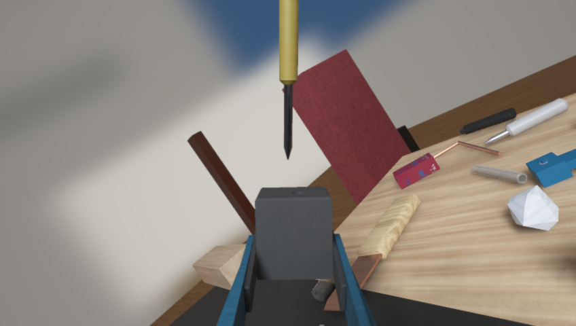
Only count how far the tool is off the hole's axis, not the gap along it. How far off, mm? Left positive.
4.5 mm

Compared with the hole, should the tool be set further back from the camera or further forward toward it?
Further forward

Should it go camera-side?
Yes.

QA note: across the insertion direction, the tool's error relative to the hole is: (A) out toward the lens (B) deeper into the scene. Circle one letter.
B

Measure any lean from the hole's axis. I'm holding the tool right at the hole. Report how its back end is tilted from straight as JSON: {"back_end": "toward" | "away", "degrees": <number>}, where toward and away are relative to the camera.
{"back_end": "toward", "degrees": 8}

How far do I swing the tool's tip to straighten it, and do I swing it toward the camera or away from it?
8°, toward the camera

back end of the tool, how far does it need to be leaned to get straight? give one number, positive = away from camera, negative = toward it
+8°

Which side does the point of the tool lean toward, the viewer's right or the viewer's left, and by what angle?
The viewer's left, 2°

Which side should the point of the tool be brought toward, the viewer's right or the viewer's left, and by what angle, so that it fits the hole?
The viewer's right, 2°
